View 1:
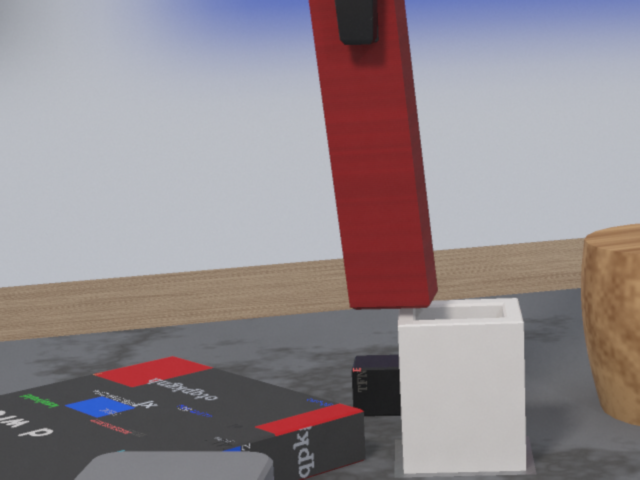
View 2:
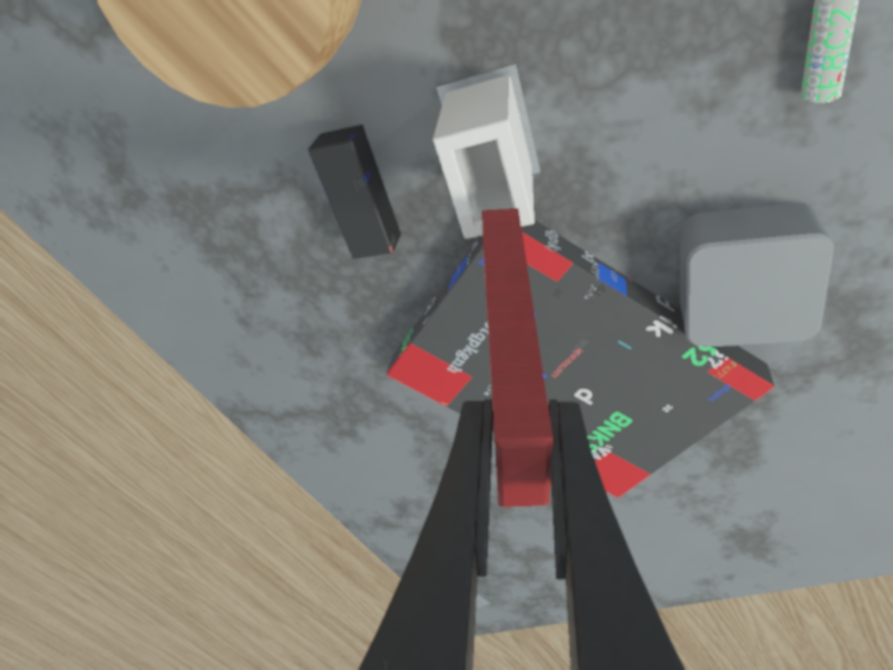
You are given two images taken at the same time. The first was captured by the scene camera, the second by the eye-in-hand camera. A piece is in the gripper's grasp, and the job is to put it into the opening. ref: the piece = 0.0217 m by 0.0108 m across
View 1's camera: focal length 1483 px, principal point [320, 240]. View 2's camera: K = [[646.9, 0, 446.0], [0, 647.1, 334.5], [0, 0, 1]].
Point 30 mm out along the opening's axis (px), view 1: [456, 201]
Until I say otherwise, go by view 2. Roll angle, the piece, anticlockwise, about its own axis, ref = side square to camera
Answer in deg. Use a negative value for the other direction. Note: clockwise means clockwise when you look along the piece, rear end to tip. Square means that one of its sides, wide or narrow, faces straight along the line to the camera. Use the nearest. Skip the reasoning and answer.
-4
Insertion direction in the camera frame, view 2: [0.09, -0.61, 0.79]
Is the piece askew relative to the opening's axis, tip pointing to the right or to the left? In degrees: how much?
Left, 5°
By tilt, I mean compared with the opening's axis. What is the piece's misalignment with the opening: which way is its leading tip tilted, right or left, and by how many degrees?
Left, 5 degrees
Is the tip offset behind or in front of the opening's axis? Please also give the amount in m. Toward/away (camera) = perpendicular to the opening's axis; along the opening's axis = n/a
Behind, 0.0161 m
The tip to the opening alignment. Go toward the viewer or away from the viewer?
Toward
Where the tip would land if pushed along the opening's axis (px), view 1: [395, 313]
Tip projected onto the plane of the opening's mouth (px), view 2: [500, 233]
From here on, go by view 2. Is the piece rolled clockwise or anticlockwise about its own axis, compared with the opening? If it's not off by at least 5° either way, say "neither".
Clockwise
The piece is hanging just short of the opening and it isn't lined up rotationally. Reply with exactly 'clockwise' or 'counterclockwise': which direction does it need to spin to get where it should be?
counterclockwise
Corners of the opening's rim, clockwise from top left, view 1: [415, 305], [501, 303], [504, 316], [415, 319]
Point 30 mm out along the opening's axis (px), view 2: [480, 234]
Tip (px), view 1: [394, 303]
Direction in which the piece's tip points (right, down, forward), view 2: [0.01, -0.66, 0.75]
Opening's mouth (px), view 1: [459, 311]
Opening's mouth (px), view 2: [485, 183]
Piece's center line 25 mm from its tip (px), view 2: [505, 289]
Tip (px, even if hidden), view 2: [500, 238]
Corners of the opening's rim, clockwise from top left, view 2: [453, 151], [495, 139], [515, 214], [475, 223]
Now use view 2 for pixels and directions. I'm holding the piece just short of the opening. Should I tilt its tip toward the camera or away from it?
Away from the camera.
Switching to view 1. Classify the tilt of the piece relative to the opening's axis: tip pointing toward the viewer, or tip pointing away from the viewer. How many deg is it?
Away, 3°
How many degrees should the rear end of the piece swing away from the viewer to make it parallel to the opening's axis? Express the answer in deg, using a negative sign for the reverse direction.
+3
